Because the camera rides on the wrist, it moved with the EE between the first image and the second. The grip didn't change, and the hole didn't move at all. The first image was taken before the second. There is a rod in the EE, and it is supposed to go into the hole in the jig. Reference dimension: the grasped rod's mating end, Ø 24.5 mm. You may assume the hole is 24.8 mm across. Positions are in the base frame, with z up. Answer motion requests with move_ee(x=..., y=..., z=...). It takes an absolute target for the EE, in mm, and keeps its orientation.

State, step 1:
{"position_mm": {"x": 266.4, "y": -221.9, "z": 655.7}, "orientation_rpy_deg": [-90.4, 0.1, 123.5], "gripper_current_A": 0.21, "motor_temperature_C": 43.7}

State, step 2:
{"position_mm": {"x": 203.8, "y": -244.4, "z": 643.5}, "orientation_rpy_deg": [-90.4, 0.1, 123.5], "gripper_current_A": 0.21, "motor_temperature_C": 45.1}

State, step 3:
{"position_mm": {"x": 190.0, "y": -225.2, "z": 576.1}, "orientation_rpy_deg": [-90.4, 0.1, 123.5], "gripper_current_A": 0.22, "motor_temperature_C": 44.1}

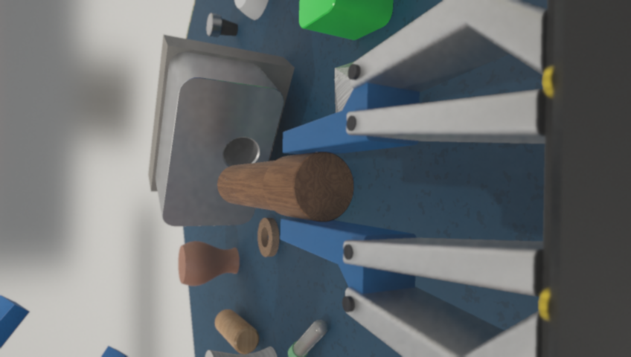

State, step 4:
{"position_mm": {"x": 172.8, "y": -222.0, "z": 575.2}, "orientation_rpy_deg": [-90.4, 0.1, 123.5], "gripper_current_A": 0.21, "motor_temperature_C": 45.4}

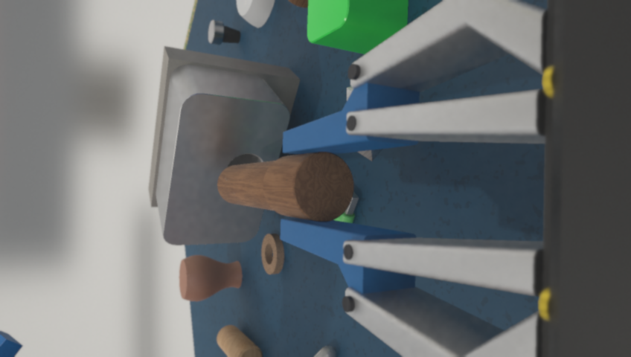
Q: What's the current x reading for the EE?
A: 172.8 mm
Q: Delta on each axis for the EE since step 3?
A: {"x": -17.2, "y": 3.2, "z": -0.9}
